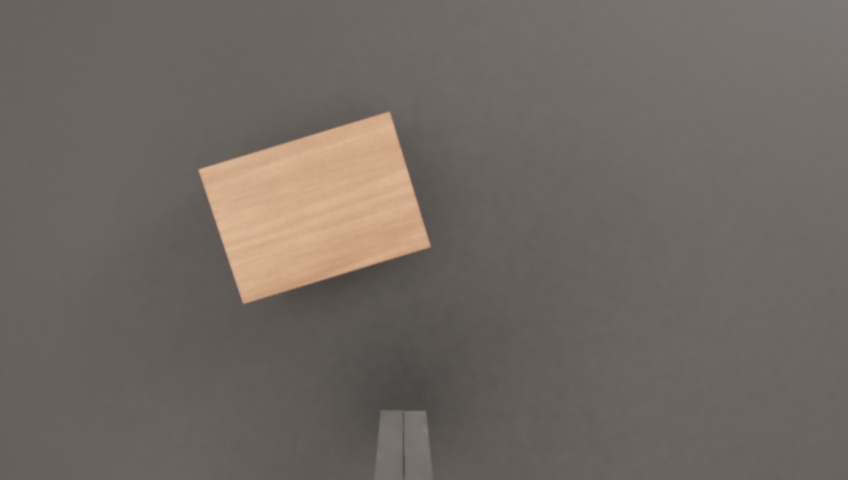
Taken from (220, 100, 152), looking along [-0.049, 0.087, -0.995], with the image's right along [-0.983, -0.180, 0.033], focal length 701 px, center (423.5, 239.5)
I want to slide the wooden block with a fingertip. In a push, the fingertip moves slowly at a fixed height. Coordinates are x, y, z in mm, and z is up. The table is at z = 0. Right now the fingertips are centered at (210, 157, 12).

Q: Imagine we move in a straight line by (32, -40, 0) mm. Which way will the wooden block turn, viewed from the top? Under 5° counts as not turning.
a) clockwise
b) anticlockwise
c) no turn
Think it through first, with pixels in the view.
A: The push goes from (402, 453) to (282, 236).
In the view, it goes mostly up.
The center of mass is at (323, 205).
The push's line passes left of the center of mass.
Pushing up, left of the center of mass, turns it clockwise.
Answer: a
